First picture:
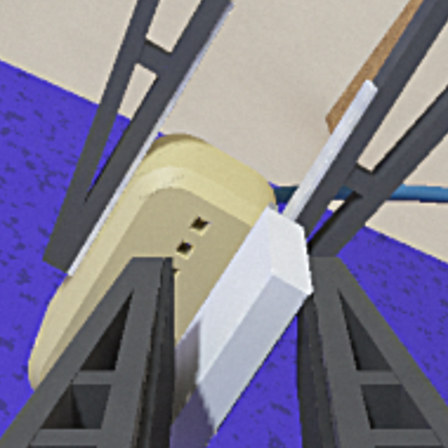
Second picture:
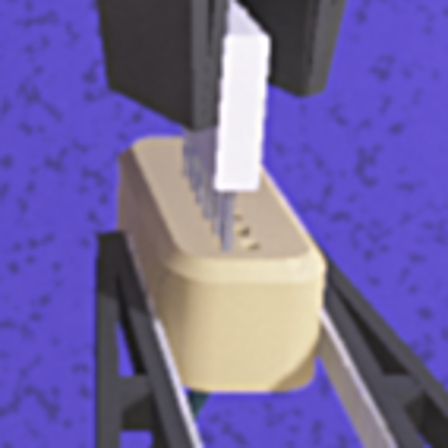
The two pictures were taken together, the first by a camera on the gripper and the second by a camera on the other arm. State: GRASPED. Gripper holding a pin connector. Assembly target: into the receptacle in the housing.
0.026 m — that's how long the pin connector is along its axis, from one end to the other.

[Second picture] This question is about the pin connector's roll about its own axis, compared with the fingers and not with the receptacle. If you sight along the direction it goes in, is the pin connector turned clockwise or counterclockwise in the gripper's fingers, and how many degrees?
Clockwise, 31.2 degrees

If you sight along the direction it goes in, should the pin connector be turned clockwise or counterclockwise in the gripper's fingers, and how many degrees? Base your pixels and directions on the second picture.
Counterclockwise, 31.2 degrees

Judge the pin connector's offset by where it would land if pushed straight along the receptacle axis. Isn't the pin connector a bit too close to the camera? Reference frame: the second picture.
Yes
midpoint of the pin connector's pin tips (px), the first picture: [231, 268]
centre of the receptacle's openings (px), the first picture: [162, 284]
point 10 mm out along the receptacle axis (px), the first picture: [157, 320]
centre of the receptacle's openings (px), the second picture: [229, 208]
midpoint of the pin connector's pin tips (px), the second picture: [205, 211]
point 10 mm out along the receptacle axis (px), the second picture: [234, 135]
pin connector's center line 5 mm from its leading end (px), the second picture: [207, 172]
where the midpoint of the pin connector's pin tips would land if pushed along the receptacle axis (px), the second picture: [203, 239]
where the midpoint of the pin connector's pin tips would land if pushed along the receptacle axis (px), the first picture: [231, 256]

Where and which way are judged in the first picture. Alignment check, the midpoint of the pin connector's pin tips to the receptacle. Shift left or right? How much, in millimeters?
7.9 mm left

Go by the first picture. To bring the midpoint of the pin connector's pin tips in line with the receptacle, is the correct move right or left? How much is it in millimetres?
7.9 mm left
